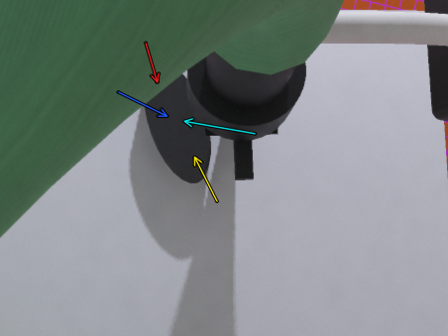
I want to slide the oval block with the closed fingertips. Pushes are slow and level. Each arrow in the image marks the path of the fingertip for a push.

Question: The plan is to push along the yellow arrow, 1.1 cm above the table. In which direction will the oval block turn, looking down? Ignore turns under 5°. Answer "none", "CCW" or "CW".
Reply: none
